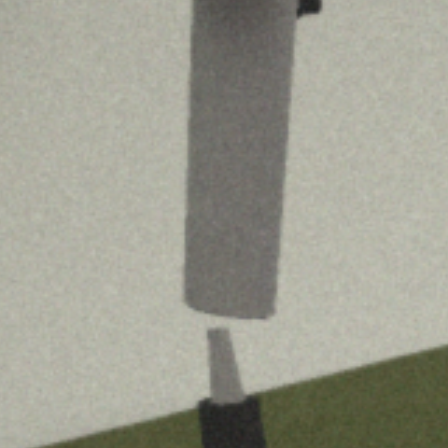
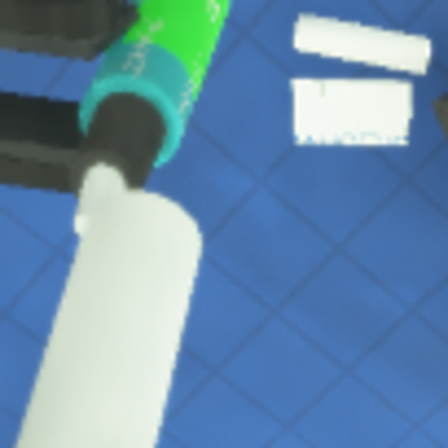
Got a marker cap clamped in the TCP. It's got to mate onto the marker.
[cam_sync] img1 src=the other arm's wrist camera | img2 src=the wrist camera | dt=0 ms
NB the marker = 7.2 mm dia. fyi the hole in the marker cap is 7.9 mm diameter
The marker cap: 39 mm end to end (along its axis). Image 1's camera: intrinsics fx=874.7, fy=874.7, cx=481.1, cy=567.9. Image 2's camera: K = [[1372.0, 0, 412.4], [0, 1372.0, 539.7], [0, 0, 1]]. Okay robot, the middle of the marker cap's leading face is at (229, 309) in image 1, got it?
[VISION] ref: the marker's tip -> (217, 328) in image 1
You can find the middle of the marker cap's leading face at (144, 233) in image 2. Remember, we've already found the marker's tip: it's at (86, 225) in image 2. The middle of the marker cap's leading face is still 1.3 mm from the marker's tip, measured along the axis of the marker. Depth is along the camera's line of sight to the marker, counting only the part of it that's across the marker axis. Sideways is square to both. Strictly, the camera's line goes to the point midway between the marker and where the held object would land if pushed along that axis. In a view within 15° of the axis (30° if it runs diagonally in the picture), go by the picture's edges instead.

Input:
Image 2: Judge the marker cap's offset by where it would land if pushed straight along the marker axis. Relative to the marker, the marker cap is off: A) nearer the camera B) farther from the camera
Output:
A
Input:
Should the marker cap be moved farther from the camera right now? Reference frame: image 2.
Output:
Yes
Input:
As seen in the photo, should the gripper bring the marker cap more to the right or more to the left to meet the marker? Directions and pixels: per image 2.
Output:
It should bring it more to the left.
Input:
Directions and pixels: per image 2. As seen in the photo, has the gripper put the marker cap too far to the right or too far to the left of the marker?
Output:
It has put it too far to the right.
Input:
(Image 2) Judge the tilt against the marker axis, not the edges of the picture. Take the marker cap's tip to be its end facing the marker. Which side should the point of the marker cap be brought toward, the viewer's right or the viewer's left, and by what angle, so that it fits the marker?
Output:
The viewer's right, 4°
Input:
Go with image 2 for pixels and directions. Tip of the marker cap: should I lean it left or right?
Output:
Right.
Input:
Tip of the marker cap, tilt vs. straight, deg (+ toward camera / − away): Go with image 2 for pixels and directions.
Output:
11°
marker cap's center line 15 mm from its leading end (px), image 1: (237, 162)
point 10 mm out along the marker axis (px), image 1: (203, 226)
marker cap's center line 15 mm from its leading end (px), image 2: (110, 360)
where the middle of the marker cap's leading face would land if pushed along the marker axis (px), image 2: (147, 226)
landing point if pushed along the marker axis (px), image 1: (231, 321)
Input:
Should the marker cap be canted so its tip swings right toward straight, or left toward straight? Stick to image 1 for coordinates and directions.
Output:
Right
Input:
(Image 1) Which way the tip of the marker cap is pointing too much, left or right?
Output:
It points too much to the left.
